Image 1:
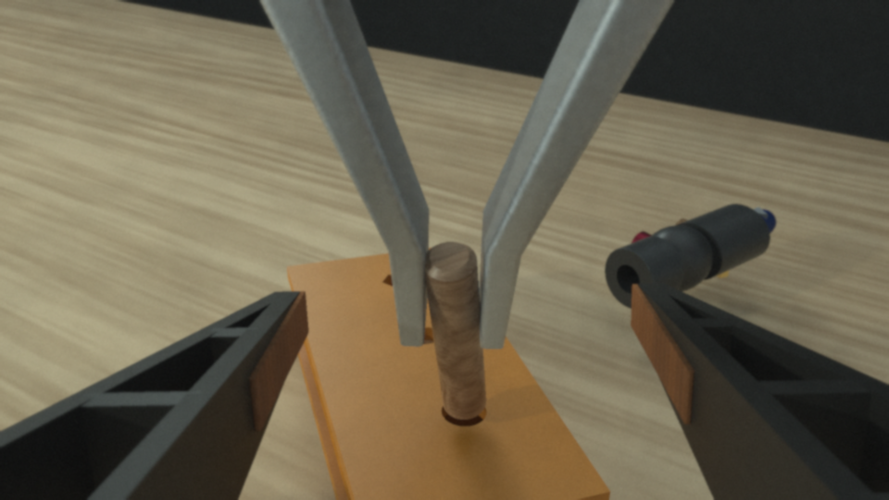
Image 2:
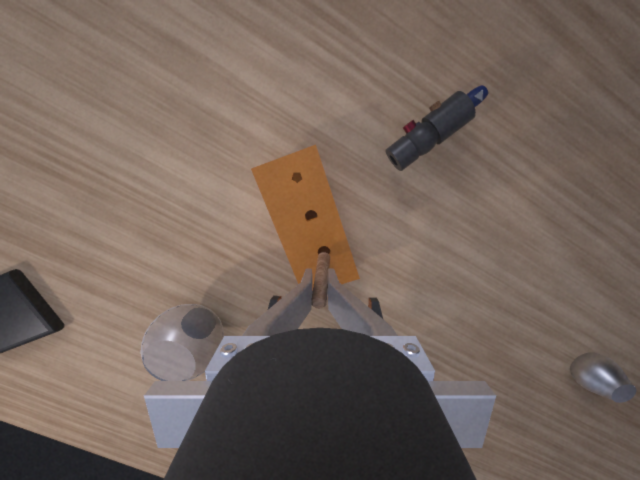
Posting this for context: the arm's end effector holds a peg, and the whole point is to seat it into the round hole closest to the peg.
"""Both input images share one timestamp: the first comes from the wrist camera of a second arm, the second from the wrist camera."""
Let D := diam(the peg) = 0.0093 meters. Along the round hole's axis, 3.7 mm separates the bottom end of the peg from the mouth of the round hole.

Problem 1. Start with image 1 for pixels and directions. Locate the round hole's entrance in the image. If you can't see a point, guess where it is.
(464, 411)

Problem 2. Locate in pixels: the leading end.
(464, 403)

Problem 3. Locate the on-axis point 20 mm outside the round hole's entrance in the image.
(467, 334)

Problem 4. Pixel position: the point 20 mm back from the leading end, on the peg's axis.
(458, 347)

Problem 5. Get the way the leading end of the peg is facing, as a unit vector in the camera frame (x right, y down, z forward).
[0.07, 0.68, 0.73]

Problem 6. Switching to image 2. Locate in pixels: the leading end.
(324, 256)

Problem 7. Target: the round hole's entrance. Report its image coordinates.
(324, 252)

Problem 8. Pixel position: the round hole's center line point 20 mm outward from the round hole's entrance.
(324, 262)

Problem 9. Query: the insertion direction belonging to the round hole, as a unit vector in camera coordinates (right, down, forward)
[0.00, -0.29, 0.96]

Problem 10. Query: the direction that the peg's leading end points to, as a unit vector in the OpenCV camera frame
[0.09, -0.58, 0.81]

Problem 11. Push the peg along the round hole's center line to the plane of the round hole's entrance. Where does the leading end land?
(324, 254)

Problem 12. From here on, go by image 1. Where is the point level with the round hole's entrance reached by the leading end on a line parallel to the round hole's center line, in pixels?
(464, 417)

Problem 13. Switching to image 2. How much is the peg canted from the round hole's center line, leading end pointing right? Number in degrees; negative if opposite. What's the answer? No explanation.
6

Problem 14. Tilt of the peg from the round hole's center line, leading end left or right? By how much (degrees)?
6° right

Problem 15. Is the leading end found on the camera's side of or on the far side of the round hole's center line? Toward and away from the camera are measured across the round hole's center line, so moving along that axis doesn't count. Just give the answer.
far side

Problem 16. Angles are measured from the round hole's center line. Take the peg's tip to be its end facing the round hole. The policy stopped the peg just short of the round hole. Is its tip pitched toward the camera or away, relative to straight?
Its tip is pitched toward the camera.

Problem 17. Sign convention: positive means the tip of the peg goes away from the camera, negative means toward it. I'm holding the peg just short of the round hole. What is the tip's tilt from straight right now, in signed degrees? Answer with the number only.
-18

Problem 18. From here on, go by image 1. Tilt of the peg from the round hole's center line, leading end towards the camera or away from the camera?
away
